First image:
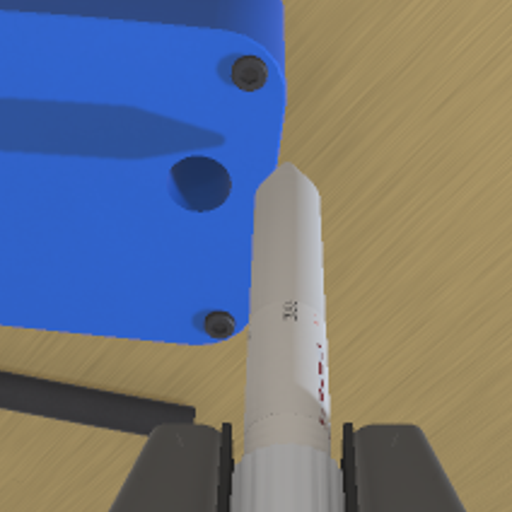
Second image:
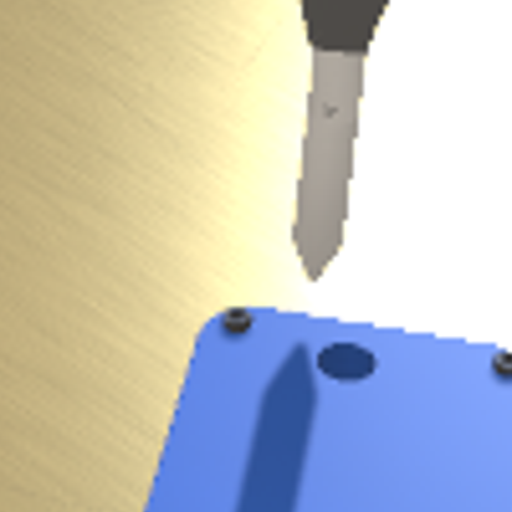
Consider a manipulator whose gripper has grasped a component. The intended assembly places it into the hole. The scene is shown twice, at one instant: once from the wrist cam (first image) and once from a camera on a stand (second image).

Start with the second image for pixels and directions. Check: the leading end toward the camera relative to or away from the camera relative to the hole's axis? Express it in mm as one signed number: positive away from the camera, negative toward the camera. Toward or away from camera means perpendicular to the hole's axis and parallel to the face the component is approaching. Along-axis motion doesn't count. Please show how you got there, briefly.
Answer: The second image: leading end at [312, 277], hole at [346, 362]
The first image: leading end at [287, 168], hole at [198, 184]
Let g be the gap along the axis, d the offset away from the second image's camera, and s the offset to the right in the second image
s ≈ -6.1 mm
In the second image it looks 12.5 mm out along the axis: 0.79 g + 0.61 d = 12.5
In the first image it looks 11.6 mm across the axis (right is positive): 0.99 d + 0.14 s = 11.6
Solving: g = 6.1 mm, d = 12.6 mm
Final answer: +12.6
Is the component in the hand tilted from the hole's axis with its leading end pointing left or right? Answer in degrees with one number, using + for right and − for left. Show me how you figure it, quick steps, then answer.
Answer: Leading end at [312, 277]
30 mm back along its center line: [332, 120]
If it were straight, that would be at [322, 118]
The difference has a component of 10.1 px right
At about 6.4 px/mm, that's 10.1 / 6.4 = 1.6 mm
Its rear end leans asin(1.6 / 30) = 3° that way, so its leading end points left
Final answer: -3
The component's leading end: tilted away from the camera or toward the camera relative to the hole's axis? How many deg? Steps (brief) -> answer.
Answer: Leading end at [312, 277]
30 mm back along its center line: [332, 120]
If it were straight, that would be at [322, 118]
The difference has a component of 1.6 px toward the camera
At about 3.72 px/mm, that's 1.6 / 3.72 = 0.4 mm
Its rear end leans asin(0.4 / 30) = 1° that way, so its leading end points away from the camera
Final answer: Away, 1°
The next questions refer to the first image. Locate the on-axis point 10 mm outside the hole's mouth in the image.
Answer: [194, 222]
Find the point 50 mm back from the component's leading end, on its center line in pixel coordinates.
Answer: [287, 453]
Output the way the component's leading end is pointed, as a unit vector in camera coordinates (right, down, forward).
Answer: [0.00, -0.61, 0.79]
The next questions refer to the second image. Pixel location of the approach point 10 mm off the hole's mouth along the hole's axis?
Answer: [349, 309]
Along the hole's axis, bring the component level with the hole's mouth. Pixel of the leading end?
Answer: [311, 308]
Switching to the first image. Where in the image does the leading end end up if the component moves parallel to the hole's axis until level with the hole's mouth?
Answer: [286, 147]
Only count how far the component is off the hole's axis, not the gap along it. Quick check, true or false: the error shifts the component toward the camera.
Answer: True
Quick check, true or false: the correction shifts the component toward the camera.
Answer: False
